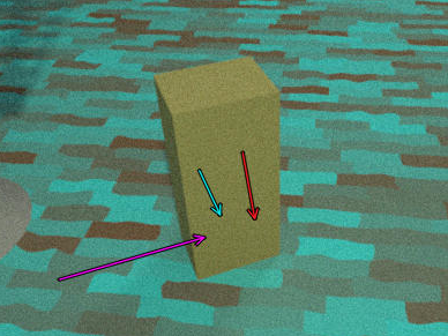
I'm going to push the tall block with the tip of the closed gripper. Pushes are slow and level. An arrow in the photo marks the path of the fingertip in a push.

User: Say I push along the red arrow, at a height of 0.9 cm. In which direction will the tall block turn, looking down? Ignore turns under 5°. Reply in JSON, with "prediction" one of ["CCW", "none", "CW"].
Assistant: {"prediction": "CW"}
